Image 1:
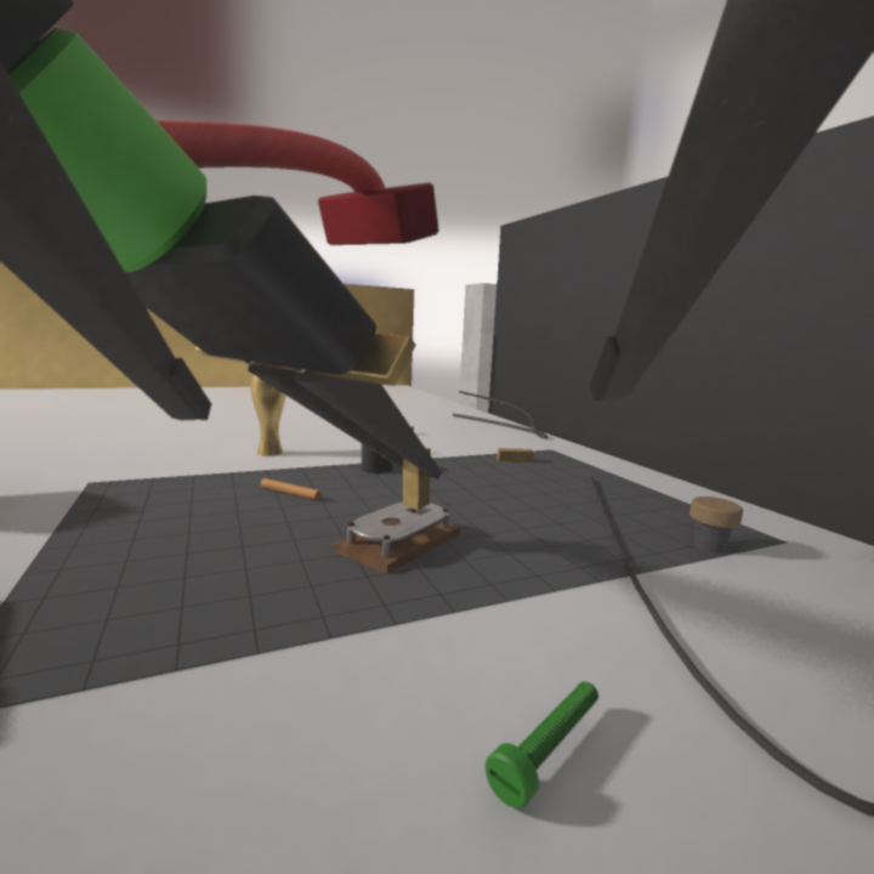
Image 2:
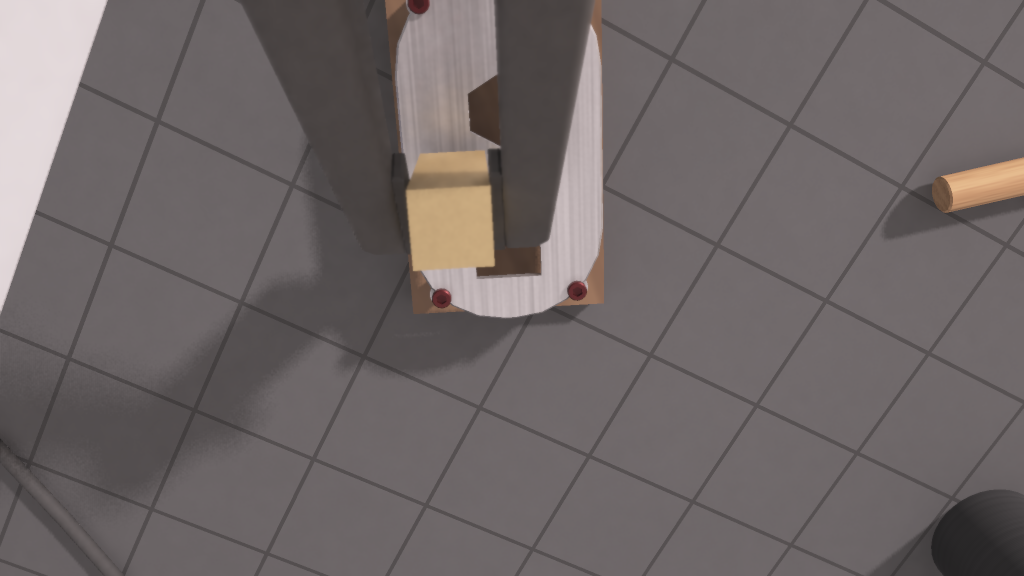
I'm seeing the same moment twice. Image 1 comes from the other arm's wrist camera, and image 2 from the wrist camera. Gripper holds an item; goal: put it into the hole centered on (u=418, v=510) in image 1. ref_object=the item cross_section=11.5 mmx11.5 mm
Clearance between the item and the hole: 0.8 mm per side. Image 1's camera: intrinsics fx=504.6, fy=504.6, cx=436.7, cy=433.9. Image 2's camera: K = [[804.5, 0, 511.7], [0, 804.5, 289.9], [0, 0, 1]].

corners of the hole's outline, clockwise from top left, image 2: (472, 215), (539, 211), (541, 275), (476, 279)
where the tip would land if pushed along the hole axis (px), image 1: (415, 520)
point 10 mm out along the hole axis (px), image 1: (419, 495)
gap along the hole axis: 9.9 mm
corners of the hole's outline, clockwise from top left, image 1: (404, 510), (417, 504), (433, 509), (420, 515)
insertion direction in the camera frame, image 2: [-0.04, -0.32, 0.95]
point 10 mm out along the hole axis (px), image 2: (509, 260)
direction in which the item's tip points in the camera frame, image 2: [-0.05, -0.30, 0.95]
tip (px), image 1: (416, 504)
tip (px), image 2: (454, 183)
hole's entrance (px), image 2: (507, 245)
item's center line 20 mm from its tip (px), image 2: (452, 206)

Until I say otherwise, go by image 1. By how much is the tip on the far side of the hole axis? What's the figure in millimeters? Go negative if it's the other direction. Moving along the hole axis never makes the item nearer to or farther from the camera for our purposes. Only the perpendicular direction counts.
-17.4

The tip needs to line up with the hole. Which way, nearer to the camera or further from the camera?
further
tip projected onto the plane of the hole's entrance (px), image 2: (455, 173)

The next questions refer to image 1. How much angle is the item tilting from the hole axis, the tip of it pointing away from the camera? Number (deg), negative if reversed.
0
